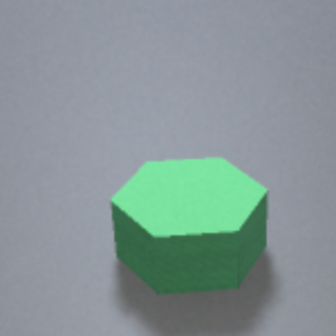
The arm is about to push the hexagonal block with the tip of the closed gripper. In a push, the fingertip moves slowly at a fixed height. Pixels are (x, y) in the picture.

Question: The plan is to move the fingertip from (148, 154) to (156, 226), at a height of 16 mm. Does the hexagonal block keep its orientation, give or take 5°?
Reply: No
